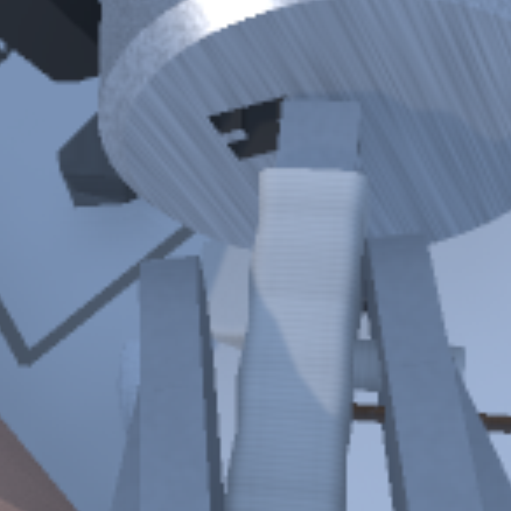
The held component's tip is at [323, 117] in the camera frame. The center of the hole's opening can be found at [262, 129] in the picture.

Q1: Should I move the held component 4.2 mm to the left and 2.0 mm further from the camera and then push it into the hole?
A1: No. Tilt the held component's back end 8° to the right and 8° nearer to the camera, pivoting on its tip. Turn it 17° anticlockwise, as seen from its back end. Then make that move, and push it straight in.

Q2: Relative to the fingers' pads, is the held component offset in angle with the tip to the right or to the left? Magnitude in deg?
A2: Right, 11°

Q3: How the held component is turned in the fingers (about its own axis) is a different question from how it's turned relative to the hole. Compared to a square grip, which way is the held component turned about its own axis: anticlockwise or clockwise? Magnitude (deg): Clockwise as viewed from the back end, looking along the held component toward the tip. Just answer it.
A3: Anticlockwise, 1°
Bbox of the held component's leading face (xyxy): [283, 97, 361, 137]
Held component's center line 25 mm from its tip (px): [289, 482]
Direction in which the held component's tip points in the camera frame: [0.12, -0.92, 0.37]
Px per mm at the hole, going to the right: 14.5
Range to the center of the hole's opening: 9.8 cm
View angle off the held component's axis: 62°

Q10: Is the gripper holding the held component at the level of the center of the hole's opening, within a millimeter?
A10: Yes
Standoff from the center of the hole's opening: 0.8 mm
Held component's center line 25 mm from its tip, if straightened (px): [348, 466]
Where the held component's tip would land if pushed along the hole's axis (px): [322, 108]
